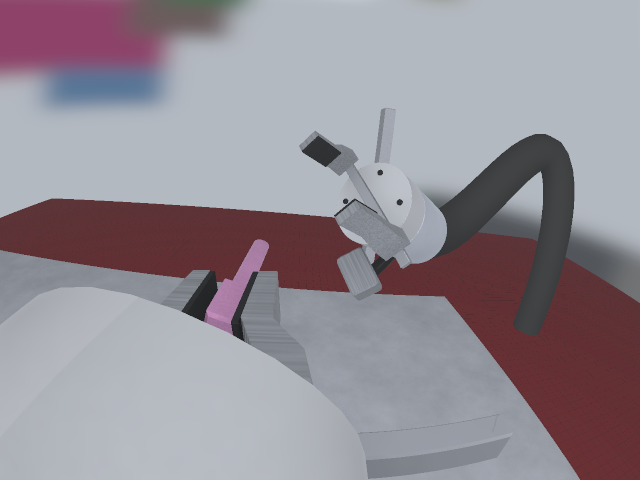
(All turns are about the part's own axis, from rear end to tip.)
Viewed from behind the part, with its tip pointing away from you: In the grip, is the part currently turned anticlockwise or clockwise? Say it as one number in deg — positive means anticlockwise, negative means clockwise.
-20
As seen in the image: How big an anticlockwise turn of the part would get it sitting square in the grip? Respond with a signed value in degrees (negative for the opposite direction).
20
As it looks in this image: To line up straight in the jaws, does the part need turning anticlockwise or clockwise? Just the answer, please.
anticlockwise
